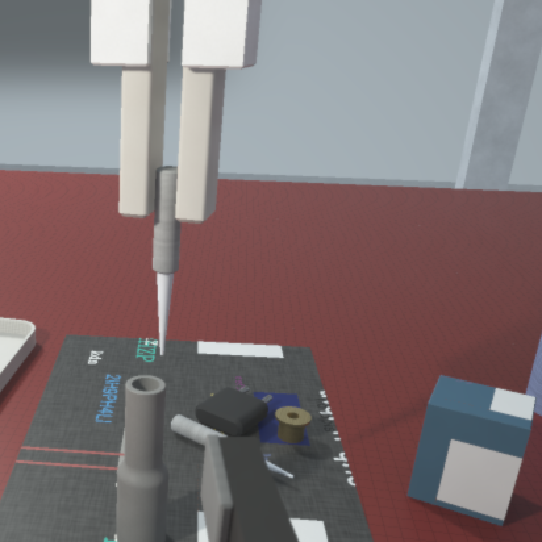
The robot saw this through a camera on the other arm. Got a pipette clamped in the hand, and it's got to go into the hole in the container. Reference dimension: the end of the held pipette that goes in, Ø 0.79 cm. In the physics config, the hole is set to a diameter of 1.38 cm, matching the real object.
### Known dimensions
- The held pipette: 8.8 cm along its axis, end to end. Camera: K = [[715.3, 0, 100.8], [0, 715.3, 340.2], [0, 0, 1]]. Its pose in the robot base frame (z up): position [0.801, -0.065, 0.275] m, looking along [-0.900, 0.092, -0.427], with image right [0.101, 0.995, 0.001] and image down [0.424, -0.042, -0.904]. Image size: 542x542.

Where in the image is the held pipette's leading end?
[162, 354]

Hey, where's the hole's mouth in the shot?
[145, 384]

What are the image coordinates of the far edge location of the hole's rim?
[146, 377]

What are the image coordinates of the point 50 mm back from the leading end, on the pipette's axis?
[166, 254]

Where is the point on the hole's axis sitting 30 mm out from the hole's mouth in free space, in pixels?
[147, 327]

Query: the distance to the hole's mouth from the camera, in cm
34.6 cm

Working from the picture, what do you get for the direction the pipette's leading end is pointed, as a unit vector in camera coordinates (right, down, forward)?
[0.00, 0.90, 0.43]

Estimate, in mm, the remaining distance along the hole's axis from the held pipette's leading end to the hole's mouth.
14.4 mm

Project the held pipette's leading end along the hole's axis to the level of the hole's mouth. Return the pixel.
[160, 380]

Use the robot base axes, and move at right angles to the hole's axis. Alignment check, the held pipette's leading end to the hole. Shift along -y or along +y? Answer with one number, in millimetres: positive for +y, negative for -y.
-7.9

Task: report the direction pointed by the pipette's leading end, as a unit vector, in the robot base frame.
[0.00, 0.00, -1.00]

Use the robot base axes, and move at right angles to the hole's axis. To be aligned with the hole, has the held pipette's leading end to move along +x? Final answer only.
yes

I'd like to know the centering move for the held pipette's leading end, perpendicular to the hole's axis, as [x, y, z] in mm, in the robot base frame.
[2.8, -7.9, 0.0]

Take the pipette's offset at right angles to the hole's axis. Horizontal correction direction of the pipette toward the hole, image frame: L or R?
L

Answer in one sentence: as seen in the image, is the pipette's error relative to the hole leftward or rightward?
Its error is rightward.

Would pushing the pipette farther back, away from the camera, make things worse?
Yes

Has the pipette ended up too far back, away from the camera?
Yes
